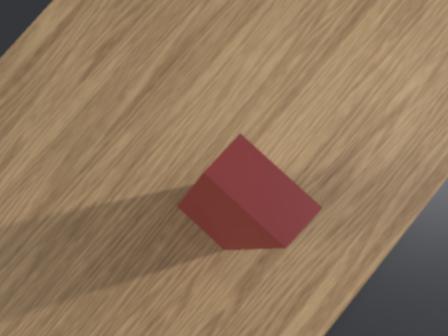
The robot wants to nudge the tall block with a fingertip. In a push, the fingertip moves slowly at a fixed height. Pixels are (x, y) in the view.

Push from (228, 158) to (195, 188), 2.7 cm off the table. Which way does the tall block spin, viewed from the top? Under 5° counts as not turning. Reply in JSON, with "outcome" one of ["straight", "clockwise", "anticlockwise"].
{"outcome": "anticlockwise"}
